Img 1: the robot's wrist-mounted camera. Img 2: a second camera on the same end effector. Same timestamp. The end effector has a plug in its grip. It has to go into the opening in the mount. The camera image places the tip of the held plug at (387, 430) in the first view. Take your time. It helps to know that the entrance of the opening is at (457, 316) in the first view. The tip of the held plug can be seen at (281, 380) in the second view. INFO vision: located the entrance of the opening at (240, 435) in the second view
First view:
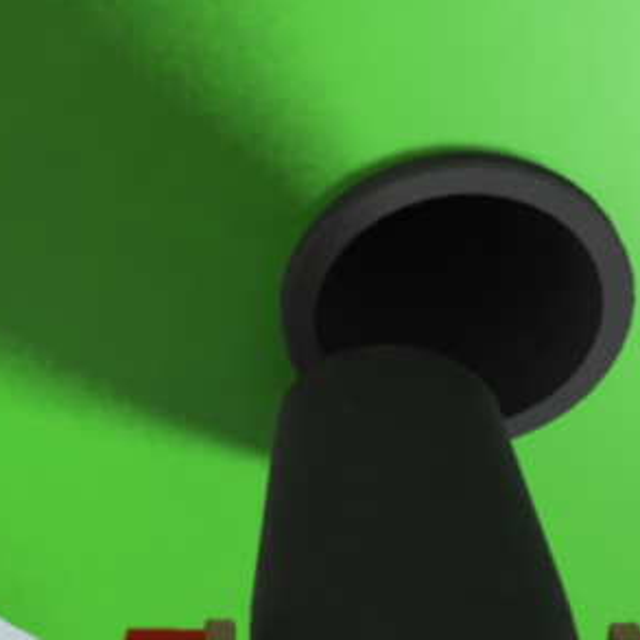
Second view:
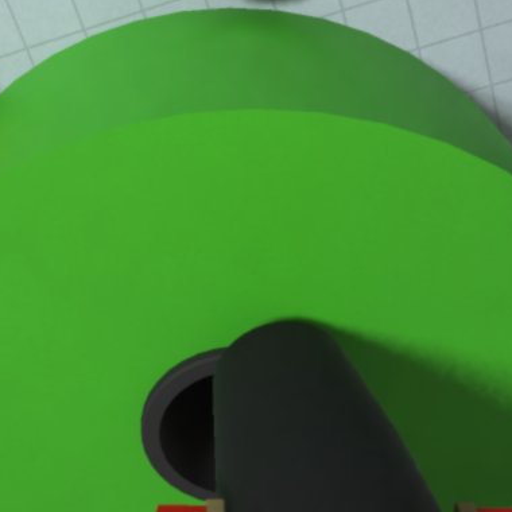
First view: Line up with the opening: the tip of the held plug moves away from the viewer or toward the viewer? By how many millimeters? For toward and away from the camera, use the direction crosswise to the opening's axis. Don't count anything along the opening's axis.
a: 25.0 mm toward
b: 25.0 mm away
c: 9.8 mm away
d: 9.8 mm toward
d
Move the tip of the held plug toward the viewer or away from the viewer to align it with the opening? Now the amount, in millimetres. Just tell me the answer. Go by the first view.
9.8 mm toward
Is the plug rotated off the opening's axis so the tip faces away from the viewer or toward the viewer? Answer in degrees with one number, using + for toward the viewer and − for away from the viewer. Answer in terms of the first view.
2
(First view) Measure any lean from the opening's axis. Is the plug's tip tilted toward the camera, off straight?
Yes.
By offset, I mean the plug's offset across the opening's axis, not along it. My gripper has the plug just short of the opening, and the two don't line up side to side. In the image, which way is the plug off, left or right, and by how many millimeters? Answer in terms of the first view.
Left, 8.9 mm
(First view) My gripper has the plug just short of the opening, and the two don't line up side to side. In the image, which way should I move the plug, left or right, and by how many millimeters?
Right, 8.9 mm
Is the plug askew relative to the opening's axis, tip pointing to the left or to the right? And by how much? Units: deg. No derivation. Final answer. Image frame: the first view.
5° right
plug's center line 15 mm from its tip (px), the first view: (402, 565)
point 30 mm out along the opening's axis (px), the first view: (548, 582)
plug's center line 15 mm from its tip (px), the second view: (304, 451)
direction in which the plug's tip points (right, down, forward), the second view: [-0.05, -0.33, 0.94]
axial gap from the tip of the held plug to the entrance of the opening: 1.2 mm
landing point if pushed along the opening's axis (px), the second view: (280, 374)
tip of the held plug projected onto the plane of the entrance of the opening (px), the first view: (385, 421)
